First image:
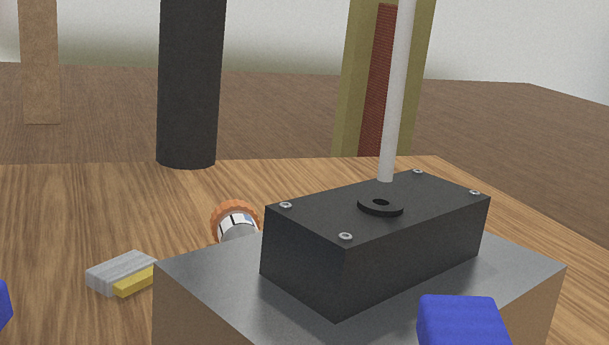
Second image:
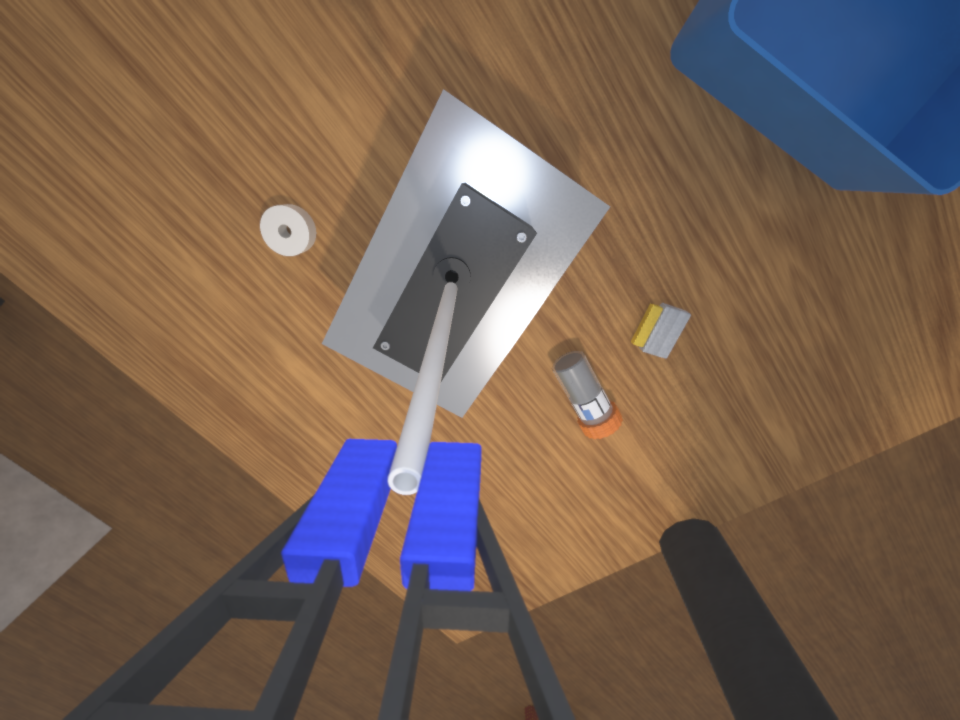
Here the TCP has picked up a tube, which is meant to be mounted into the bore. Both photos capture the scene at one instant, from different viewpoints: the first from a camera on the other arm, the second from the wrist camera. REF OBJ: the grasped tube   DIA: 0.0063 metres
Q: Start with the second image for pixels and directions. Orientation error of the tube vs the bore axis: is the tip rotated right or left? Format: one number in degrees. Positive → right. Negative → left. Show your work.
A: Tip at (450, 288)
50 mm back along its center line: (442, 323)
If it were straight, that would be at (438, 323)
The difference has a component of 4.2 px right
At about 2.66 px/mm, that's 4.2 / 2.66 = 1.6 mm
Its tail end leans asin(1.6 / 50) = 2° that way, so its tip points left
=> -2
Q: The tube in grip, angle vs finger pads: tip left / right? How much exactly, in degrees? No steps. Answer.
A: left, 3°
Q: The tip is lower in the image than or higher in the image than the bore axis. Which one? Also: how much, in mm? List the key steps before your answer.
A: Tip at (450, 288), bore at (451, 277)
Gap along the axis ≈ 8.3 mm
Pushed straight in, it lands at (452, 284)
Its miss has a component of 7.5 px toward the bottom of the picture
Scale that way ≈ 1.97 px/mm
Offset = 7.5 / 1.97 = 3.8 mm
=> lower, 3.8 mm
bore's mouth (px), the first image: (380, 202)
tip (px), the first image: (384, 179)
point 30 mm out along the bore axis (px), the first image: (392, 130)
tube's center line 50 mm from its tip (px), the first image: (400, 54)
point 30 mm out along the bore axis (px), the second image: (445, 293)
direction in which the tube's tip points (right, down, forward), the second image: [0.00, -0.42, 0.91]
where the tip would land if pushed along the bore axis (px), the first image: (381, 198)
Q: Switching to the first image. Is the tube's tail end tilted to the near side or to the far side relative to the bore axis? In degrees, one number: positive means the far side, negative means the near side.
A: 0
